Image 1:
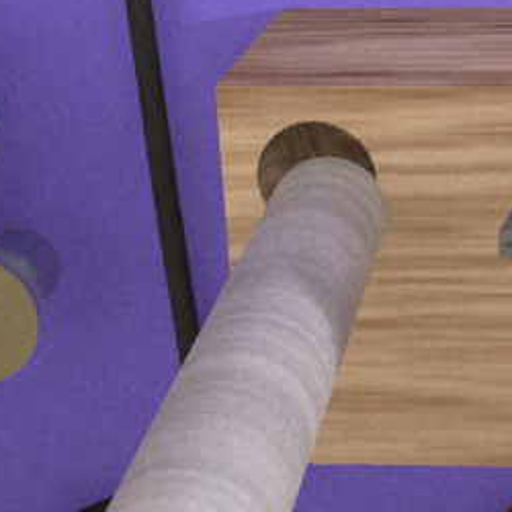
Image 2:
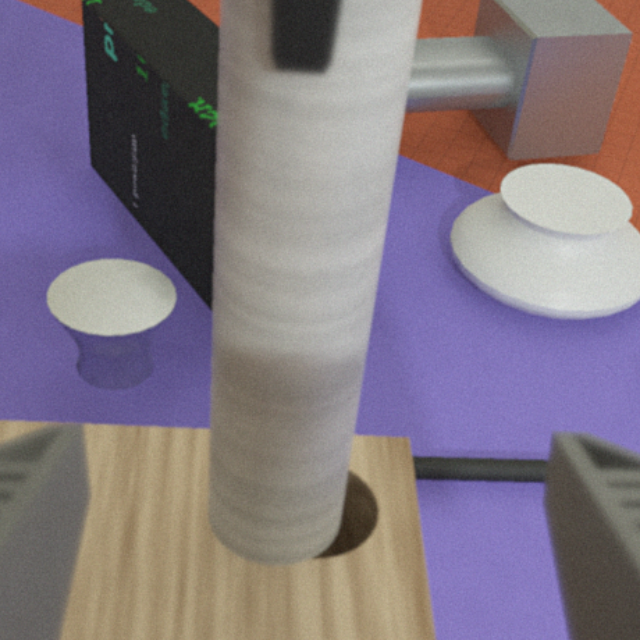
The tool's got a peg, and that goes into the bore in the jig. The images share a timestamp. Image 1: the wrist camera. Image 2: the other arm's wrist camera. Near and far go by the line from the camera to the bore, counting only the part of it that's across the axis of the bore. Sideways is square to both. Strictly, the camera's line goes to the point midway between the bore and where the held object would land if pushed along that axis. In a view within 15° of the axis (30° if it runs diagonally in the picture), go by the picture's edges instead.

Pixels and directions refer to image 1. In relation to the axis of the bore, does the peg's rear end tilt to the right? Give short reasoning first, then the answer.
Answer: Tip at (329, 211)
50 mm back along its center line: (248, 402)
If it were straight, that would be at (230, 402)
The difference has a component of 16.2 px to the right
At about 7.49 px/mm, that's 16.2 / 7.49 = 2.2 mm
Its rear end leans asin(2.2 / 50) = 3° that way, so its tip points to the left
=> yes
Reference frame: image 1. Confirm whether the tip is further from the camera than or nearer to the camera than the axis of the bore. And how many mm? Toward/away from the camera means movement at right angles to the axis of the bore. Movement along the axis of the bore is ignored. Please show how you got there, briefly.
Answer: Image 1: tip at (329, 211), bore at (316, 178)
Image 2: tip at (274, 512), bore at (311, 506)
Let g be the gap along the axis, d the offset away from image 1's camera, and s the offset to the right in image 1
s ≈ 4.7 mm
In image 1 it looks 3.7 mm out along the axis: 0.52 g + 0.86 d - 0.02 s = 3.7
In image 2 it looks -5.5 mm across the axis (right is positive): -0.92 d - 0.4 s = -5.5
Solving: g = 0.8 mm, d = 3.9 mm
=> further, 3.9 mm
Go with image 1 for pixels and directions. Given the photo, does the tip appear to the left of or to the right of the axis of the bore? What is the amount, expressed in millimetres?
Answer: right, 4.7 mm
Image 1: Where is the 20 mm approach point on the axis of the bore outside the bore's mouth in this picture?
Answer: (281, 240)
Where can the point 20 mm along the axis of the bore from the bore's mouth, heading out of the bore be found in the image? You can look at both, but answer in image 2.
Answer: (323, 411)
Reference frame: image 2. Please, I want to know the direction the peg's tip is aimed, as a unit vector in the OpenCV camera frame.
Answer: [-0.09, 0.71, 0.70]
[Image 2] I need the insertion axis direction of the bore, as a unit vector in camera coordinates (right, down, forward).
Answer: [-0.09, 0.74, 0.66]
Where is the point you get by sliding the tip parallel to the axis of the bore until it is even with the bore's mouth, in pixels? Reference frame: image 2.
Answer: (274, 515)
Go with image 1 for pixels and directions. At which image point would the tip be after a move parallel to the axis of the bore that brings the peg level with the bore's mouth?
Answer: (330, 209)
